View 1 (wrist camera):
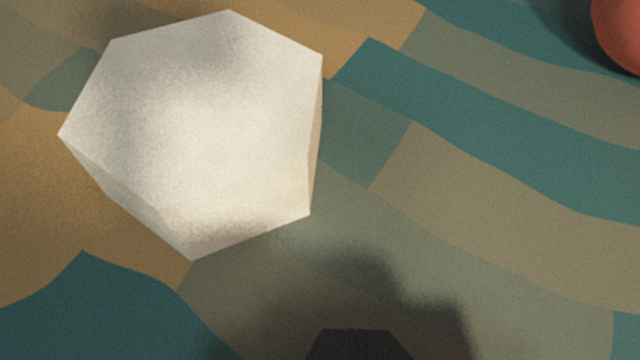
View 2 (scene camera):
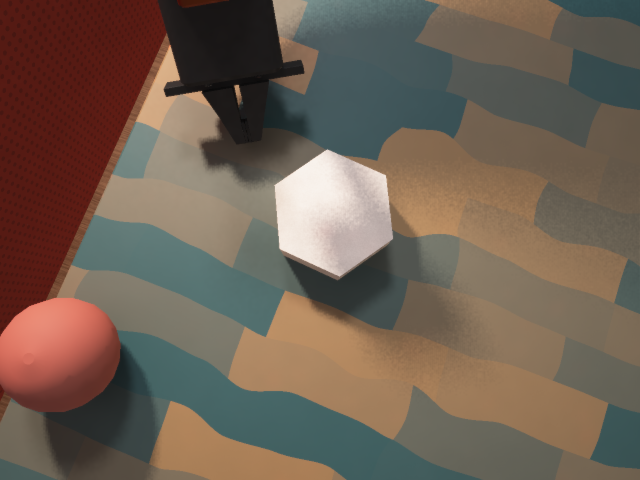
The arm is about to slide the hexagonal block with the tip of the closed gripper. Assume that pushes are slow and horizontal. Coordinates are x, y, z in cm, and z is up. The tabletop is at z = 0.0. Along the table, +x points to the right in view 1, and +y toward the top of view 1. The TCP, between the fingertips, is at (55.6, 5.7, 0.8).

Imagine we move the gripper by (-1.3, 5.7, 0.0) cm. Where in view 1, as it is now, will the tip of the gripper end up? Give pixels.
(309, 171)

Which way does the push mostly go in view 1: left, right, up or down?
up

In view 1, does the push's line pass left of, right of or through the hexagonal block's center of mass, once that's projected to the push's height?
Right of it

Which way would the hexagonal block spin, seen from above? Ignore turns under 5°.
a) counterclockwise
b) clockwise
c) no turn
a

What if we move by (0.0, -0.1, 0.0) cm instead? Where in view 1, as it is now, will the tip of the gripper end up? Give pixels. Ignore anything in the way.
(354, 341)

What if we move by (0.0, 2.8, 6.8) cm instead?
(375, 98)

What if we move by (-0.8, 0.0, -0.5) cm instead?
(327, 341)
